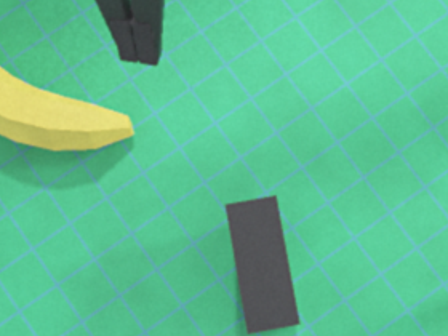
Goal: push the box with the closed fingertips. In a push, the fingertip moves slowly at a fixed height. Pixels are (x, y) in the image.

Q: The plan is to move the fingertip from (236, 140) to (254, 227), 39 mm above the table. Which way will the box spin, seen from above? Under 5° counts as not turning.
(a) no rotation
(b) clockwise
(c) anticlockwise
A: a
